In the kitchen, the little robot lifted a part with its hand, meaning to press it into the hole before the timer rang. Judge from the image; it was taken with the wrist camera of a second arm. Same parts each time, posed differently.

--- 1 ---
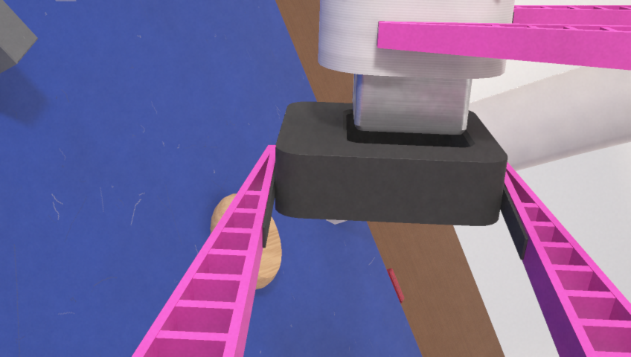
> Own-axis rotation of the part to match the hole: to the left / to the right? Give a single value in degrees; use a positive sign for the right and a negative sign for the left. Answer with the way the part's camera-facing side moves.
0

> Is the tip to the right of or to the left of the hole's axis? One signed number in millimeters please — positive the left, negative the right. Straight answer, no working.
0

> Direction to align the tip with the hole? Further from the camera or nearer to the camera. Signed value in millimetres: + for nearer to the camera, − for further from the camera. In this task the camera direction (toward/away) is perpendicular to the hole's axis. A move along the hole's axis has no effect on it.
0

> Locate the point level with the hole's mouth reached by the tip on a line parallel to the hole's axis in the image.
(404, 126)

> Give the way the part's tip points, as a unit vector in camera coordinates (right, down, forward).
[-0.03, 0.93, 0.36]

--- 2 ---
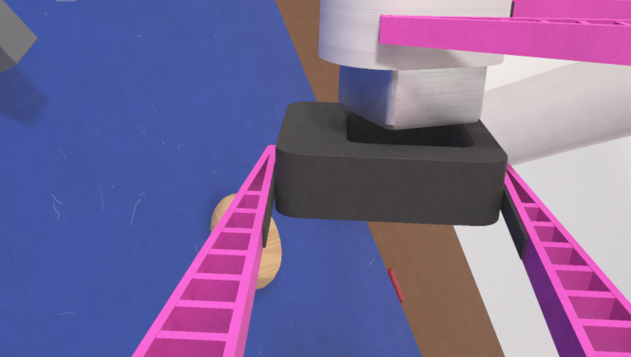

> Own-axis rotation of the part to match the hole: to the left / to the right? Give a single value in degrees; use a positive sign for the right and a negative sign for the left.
-26

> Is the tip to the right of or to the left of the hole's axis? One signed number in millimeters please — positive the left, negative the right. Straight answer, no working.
0

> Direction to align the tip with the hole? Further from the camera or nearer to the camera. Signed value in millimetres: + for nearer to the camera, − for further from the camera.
-4

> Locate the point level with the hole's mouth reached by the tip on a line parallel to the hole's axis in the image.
(405, 130)

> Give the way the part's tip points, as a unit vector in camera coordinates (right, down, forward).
[-0.03, 0.94, 0.33]

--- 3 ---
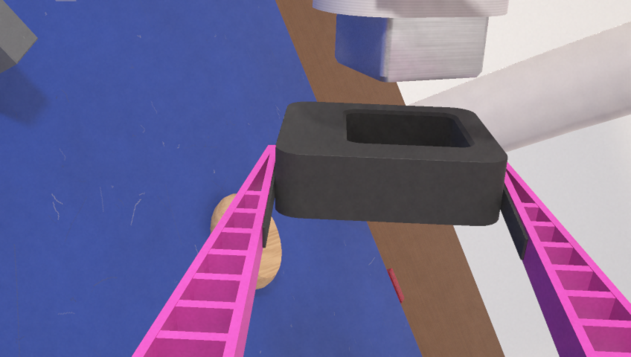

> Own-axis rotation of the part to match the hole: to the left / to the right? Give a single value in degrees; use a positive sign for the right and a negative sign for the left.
-24

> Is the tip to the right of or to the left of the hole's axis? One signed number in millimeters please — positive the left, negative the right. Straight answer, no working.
+1

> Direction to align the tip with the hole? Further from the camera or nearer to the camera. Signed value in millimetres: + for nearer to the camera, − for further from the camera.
-6

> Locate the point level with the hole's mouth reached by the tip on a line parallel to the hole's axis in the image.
(399, 132)

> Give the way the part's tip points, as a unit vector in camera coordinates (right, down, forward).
[-0.03, 0.94, 0.35]

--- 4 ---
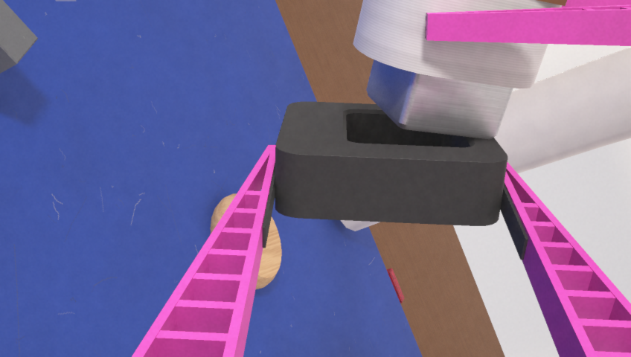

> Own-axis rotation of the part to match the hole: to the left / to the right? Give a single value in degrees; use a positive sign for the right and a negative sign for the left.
-17

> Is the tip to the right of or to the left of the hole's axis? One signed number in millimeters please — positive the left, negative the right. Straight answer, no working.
-6

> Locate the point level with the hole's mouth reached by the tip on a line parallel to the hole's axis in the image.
(426, 127)

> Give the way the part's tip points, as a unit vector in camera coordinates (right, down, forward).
[-0.21, 0.90, 0.39]

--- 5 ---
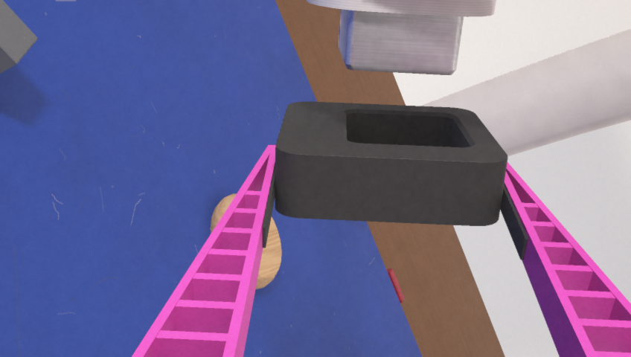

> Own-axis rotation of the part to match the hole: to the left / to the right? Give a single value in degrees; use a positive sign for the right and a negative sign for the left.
-4

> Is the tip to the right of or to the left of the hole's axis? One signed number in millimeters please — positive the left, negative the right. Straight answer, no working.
+5

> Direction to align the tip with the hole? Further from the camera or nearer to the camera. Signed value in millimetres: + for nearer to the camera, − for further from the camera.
+4

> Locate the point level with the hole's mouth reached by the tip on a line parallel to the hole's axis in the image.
(388, 121)

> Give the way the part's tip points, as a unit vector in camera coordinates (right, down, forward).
[-0.06, 0.93, 0.37]

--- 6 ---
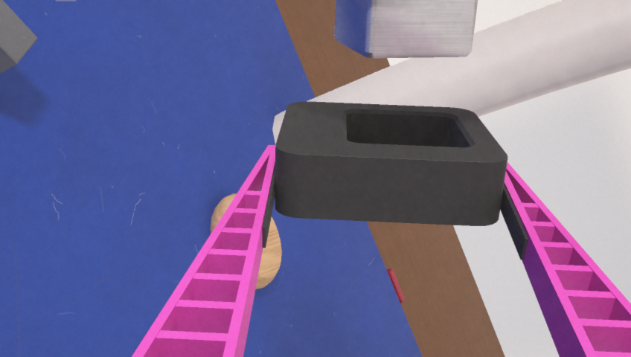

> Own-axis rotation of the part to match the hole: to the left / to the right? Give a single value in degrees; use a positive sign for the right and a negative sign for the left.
-17

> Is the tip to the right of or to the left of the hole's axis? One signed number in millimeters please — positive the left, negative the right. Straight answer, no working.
+3

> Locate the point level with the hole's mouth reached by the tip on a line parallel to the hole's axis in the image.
(393, 125)

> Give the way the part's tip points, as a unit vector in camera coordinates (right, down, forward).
[-0.03, 0.93, 0.36]
